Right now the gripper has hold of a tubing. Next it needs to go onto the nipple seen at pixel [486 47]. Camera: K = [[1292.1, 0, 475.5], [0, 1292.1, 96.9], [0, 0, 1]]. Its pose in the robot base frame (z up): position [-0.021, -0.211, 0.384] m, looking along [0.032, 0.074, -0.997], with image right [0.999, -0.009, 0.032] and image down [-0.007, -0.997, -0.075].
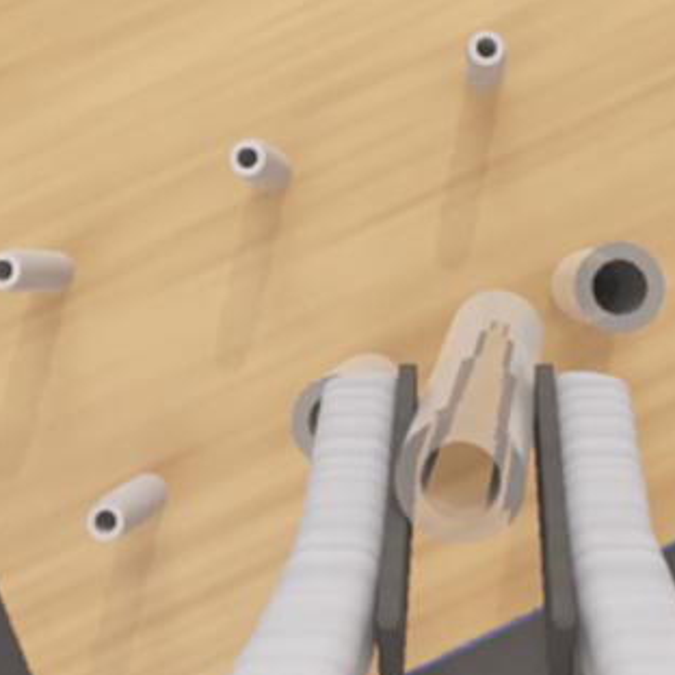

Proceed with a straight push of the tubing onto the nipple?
Not yet. Tilt the tubing's back end 4.7° right and 12.4° up in the image, pivoting on its leading end. Shift the tubing 0.9 mm left and 33.0 mm up in the image. Then push it straight on.
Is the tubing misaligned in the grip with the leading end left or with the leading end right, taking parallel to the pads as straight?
right
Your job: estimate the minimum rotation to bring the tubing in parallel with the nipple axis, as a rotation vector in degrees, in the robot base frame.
[-12, 5, -1]
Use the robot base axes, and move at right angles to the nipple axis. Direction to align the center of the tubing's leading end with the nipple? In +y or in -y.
+y
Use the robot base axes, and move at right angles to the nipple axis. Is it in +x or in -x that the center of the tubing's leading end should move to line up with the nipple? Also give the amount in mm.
-x, 0.5 mm
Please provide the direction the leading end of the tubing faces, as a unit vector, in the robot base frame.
[0.11, 0.15, -0.98]
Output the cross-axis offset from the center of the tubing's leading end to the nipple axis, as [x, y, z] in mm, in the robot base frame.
[-0.5, 33.0, -2.3]
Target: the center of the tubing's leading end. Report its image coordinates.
(497,334)
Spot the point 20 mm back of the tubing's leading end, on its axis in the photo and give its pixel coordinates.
(482,395)
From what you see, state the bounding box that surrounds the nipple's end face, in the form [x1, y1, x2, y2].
[469, 30, 503, 64]
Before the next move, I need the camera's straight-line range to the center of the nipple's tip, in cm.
15.5 cm
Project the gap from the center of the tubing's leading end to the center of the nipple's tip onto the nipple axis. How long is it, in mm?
Can't tell exactly when looking along the axis: about 7 to 24 mm. A side view would help.
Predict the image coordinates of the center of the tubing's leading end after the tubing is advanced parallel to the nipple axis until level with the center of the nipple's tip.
(494,327)
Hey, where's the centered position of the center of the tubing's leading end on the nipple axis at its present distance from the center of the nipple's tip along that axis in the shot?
(488,11)
